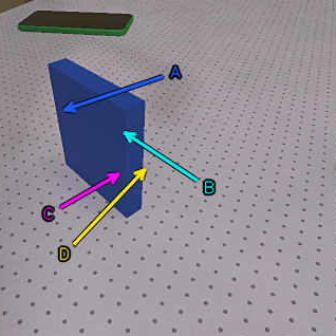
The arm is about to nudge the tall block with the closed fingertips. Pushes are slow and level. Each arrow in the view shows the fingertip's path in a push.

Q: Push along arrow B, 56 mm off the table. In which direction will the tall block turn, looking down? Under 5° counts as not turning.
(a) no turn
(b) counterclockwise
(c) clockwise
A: a
